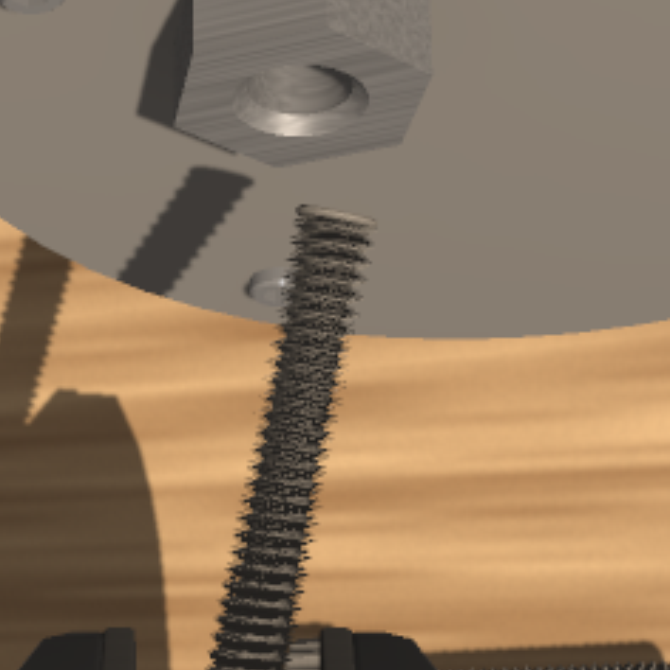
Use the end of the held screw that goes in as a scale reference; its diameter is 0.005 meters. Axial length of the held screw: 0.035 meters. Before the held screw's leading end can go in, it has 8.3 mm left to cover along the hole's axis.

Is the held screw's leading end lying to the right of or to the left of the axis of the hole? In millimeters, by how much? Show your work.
Tip at x=337, y=213, hole at x=300, y=101
Gap along the axis ≈ 8.3 mm
Pushed straight in, it lands at x=335, y=86
Its miss has a component of 35.2 px to the right
Scale that way ≈ 17.01 px/mm
Offset = 35.2 / 17.01 = 2.1 mm
So: Right, 2.1 mm
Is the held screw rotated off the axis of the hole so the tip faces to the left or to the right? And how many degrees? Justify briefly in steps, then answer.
Tip at x=337, y=213
20 mm back along its center line: x=269, y=555
If it were straight, that would be at x=343, y=542
The difference has a component of 75.1 px to the left
At about 17.85 px/mm, that's 75.1 / 17.85 = 4.2 mm
Its back end leans asin(4.2 / 20) = 12° that way, so its tip points to the right
So: Right, 12 deg
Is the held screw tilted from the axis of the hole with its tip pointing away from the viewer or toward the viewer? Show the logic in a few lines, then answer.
If it were straight, the held screw would be seen about 62° from end-on
It's seen about 85° from end-on
Its back end leans 85 - 62 = 23° away from the viewer, so its tip points toward the viewer
So: Toward
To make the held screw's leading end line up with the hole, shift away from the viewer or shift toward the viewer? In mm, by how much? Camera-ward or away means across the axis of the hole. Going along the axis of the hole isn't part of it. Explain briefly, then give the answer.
Tip at x=337, y=213, hole at x=300, y=101
Gap along the axis ≈ 8.3 mm
Pushed straight in, it lands at x=335, y=86
Its miss has a component of 13.9 px toward the viewer
Scale that way ≈ 8.9 px/mm
Offset = 13.9 / 8.9 = 1.6 mm
So: Away, 1.6 mm
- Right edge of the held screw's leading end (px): x=379, y=221
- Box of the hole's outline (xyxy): [247, 73, 353, 128]
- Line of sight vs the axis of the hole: 59 deg
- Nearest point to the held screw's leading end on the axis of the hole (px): x=301, y=226
